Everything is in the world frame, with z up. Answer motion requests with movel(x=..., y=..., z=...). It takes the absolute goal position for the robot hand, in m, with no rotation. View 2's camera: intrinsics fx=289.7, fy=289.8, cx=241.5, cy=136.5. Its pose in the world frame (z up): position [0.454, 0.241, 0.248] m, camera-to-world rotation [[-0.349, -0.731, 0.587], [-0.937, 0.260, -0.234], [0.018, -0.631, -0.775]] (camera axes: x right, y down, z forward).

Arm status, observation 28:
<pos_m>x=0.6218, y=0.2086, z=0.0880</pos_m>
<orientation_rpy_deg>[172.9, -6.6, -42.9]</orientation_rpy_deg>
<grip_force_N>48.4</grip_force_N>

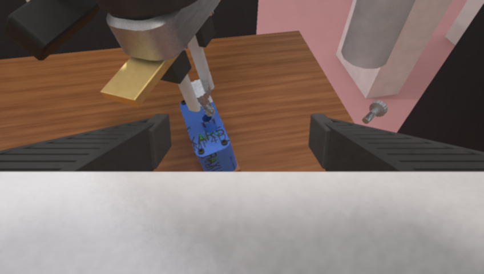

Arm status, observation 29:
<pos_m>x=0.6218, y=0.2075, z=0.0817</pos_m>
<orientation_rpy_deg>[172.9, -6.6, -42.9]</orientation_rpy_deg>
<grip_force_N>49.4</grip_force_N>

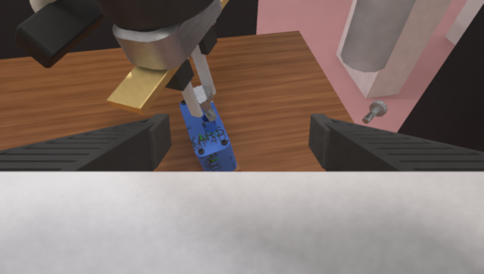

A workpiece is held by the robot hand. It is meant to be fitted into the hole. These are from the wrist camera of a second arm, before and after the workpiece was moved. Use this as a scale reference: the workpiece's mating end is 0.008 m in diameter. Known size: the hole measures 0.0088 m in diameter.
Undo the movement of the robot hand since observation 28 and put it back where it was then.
movel(x=0.6218, y=0.2086, z=0.0880)
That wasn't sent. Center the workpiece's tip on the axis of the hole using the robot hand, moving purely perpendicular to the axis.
movel(x=0.6268, y=0.2120, z=0.0809)
